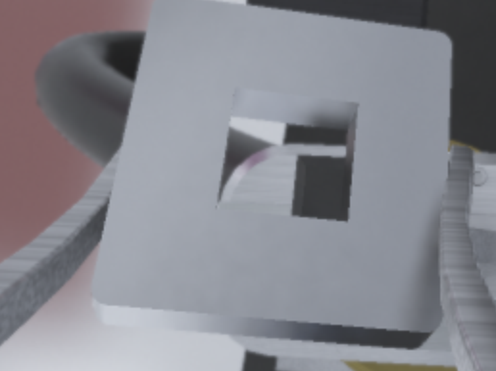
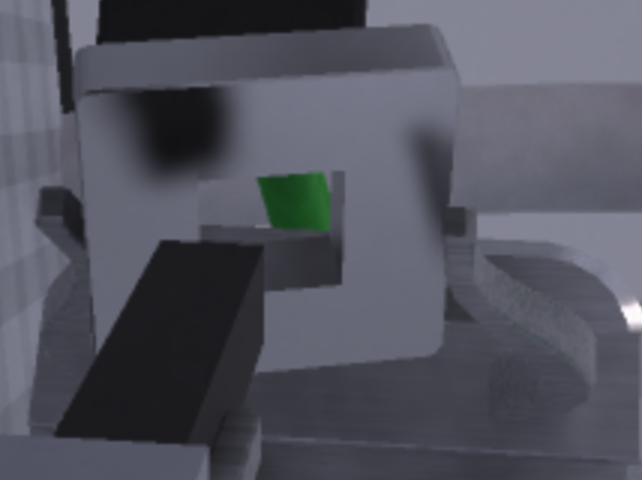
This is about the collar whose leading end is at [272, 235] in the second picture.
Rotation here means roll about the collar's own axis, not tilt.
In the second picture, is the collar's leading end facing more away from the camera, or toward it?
Toward

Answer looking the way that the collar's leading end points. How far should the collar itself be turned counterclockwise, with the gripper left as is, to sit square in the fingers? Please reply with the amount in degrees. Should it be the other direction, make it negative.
-2
